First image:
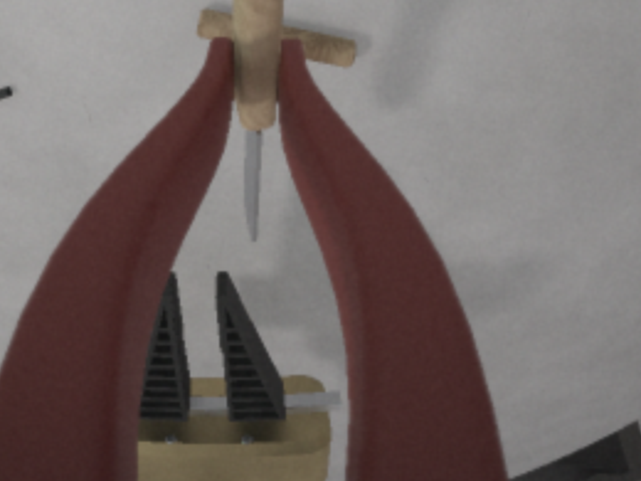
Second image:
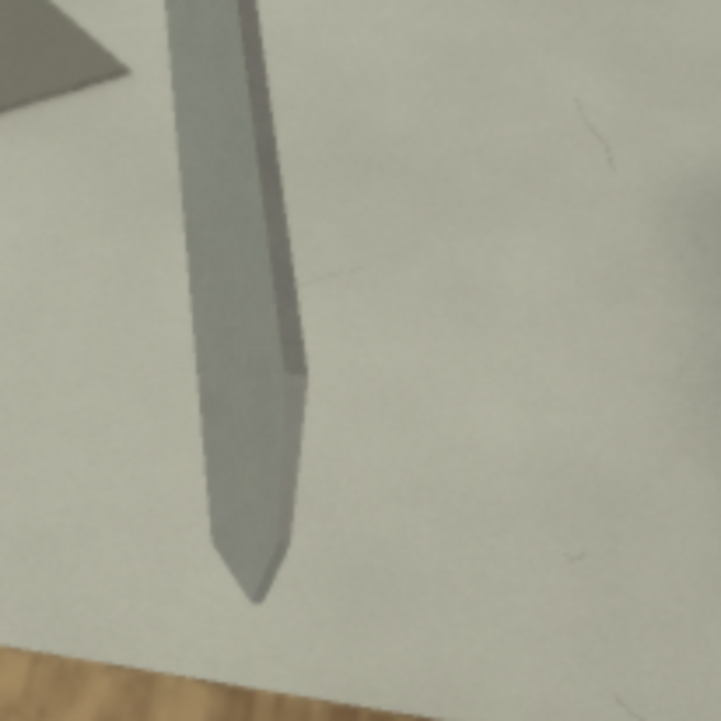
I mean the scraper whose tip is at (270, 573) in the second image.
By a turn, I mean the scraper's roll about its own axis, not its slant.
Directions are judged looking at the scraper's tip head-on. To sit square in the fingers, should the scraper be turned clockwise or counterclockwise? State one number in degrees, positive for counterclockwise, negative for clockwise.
+11.6

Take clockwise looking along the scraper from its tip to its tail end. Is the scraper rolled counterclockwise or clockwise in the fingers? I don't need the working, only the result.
clockwise

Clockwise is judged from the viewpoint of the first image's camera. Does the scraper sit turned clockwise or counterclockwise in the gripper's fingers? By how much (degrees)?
11.6 deg counterclockwise

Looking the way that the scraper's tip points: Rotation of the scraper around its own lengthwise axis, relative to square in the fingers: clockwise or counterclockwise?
counterclockwise
